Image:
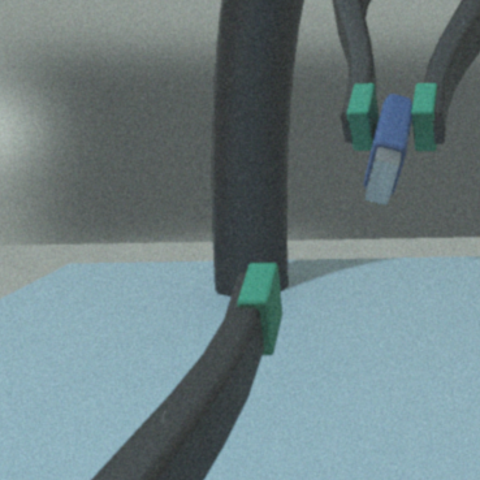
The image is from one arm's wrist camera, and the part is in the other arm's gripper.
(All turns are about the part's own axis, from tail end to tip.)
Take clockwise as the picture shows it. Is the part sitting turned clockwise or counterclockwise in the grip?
Clockwise
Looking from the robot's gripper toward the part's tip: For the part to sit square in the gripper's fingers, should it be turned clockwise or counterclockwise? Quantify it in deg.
18.0° clockwise
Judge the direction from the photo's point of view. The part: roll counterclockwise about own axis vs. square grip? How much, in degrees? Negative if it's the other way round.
-18.0
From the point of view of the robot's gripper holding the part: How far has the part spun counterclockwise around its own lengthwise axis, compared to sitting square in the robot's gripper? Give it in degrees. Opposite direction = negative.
+18.0
